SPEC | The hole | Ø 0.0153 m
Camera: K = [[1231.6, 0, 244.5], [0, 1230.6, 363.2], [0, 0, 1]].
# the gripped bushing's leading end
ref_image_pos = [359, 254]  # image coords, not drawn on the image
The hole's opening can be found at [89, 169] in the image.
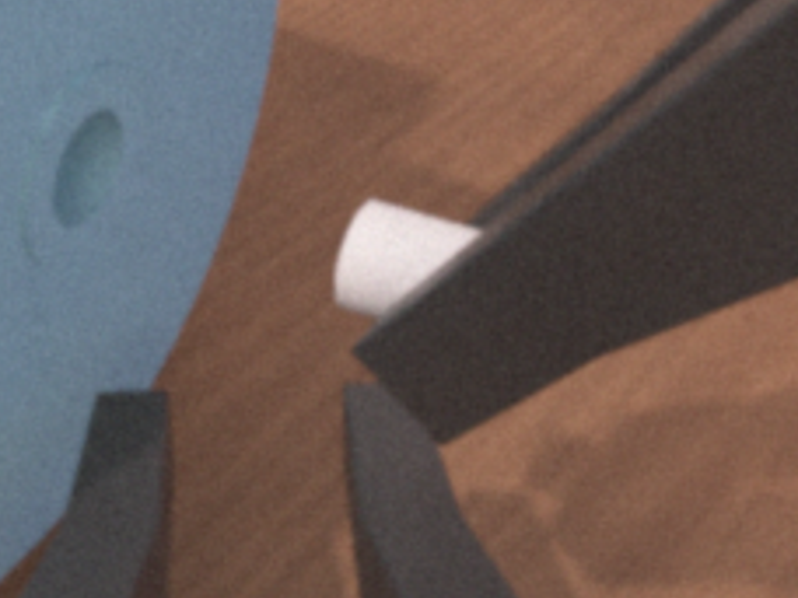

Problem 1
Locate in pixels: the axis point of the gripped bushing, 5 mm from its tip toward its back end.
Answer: [398, 266]
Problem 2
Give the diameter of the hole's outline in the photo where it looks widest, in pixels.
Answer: 125
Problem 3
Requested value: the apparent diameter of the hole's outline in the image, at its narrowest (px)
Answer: 57
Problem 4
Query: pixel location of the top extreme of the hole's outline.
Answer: [111, 110]
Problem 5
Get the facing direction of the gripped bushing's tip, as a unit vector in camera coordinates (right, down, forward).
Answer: [-0.88, -0.31, 0.36]
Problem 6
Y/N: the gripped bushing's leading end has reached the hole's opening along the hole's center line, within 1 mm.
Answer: no
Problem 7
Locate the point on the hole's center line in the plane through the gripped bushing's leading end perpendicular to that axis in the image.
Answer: [345, 271]
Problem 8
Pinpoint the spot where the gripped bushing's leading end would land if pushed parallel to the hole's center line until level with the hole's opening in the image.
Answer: [105, 155]
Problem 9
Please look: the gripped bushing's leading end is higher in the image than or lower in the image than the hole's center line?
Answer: higher
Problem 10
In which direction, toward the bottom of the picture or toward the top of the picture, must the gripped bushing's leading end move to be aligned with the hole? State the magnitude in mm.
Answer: 2.4 mm down
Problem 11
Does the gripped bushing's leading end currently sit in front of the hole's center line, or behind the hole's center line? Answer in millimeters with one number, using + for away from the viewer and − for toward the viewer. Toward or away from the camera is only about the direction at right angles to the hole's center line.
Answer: +2.8
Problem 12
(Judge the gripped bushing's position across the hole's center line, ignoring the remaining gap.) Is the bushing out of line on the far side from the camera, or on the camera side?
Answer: On the far side from the camera, 2.8 mm.
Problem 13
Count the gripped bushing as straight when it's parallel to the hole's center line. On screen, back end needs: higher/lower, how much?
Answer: Lower, 4°
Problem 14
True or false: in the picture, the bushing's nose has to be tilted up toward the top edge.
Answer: True
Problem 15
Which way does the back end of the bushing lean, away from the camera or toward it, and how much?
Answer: Toward the camera, 4 degrees.
